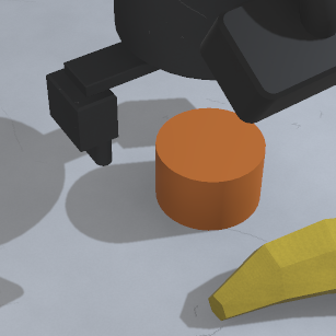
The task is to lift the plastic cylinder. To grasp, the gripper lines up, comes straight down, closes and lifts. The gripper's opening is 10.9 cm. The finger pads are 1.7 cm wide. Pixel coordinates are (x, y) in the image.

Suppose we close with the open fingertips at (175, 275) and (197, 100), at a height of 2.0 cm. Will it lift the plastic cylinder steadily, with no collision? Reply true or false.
true
